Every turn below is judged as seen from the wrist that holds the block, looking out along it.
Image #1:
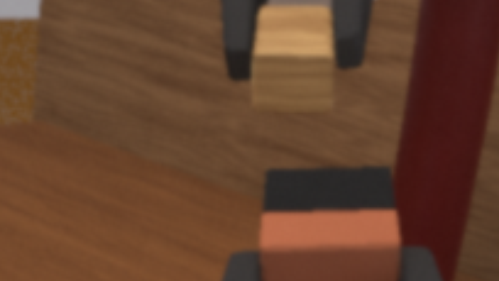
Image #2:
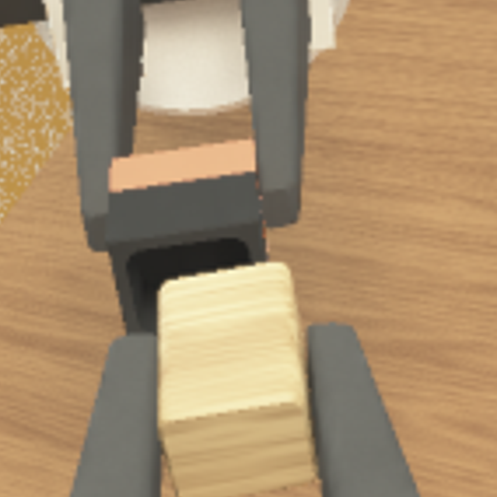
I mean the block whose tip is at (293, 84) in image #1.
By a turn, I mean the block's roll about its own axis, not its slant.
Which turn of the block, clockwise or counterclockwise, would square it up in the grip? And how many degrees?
8° clockwise

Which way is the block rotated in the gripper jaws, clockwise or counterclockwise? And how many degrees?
8° counterclockwise

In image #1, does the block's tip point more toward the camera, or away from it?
toward
